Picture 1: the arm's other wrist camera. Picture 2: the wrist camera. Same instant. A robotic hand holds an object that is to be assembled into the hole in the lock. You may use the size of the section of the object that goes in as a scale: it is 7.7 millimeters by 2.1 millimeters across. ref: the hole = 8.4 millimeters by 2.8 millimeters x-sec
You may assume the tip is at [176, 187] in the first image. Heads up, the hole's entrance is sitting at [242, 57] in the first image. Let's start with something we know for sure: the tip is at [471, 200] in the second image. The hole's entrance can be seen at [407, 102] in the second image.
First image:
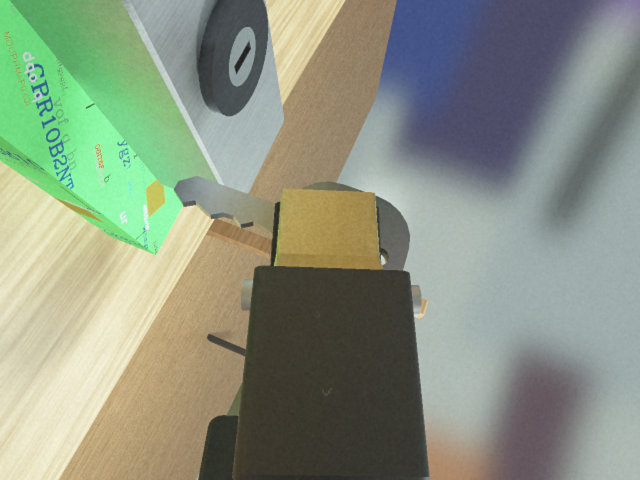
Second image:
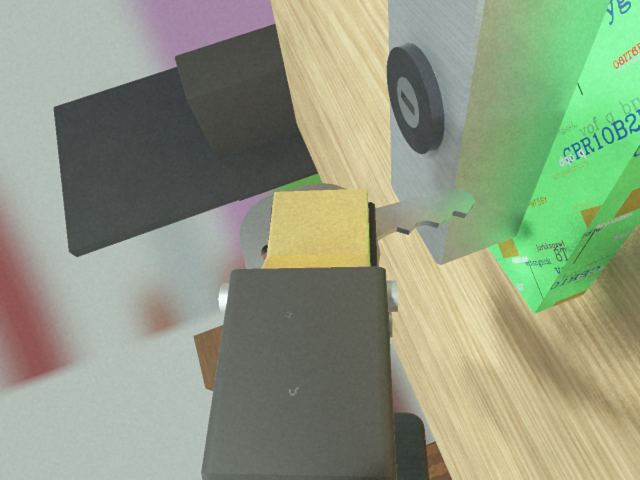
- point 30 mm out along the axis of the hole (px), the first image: [359, 97]
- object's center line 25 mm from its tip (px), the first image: [285, 226]
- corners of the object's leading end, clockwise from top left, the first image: [178, 180], [180, 186], [175, 194], [173, 189]
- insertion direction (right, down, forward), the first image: [-0.93, -0.36, 0.11]
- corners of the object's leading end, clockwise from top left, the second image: [470, 193], [475, 201], [472, 206], [468, 198]
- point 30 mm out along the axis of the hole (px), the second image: [303, 139]
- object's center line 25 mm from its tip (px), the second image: [365, 229]
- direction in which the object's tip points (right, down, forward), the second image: [0.96, -0.27, 0.11]
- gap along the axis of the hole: 1.6 mm
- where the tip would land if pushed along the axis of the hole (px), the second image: [478, 197]
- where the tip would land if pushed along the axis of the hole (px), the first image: [170, 185]
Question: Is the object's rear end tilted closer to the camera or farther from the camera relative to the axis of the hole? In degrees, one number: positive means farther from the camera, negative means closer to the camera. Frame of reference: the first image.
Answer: 5
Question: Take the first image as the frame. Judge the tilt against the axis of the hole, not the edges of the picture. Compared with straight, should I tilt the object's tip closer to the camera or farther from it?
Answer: Farther from the camera.
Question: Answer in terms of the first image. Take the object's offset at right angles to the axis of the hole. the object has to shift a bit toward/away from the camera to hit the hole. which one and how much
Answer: away, 16.6 mm
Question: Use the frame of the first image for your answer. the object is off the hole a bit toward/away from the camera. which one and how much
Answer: toward, 16.6 mm
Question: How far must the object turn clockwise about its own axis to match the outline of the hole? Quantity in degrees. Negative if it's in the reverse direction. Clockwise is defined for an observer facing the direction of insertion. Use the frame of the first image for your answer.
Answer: -8
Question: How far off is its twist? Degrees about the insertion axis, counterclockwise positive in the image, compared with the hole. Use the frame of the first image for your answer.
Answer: -8
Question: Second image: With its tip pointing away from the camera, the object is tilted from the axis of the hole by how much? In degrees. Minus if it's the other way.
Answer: 1
